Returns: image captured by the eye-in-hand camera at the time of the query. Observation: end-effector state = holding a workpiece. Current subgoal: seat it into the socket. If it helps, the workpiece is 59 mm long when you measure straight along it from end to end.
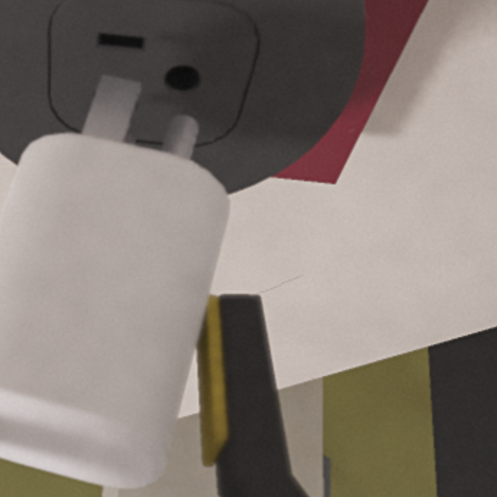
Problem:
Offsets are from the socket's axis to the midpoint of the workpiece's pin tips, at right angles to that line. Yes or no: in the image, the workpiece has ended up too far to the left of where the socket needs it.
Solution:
No
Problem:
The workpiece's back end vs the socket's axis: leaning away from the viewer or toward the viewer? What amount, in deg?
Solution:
2° away
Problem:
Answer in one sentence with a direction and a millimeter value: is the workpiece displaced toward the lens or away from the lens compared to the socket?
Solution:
It is displaced 1.2 mm toward the lens.
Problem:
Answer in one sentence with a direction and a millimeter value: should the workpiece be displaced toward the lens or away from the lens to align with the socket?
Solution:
It should be displaced 1.2 mm away from the lens.
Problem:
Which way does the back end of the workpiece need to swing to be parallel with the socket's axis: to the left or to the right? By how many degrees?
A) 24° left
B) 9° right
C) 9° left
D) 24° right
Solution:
B
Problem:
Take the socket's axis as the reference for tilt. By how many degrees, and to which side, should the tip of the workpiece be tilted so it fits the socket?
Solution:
9° to the left
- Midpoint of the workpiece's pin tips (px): [150, 115]
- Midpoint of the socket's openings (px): [148, 76]
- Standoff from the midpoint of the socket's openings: 9.7 mm
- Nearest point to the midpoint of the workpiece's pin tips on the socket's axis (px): [143, 120]
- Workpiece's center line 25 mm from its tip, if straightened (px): [136, 242]
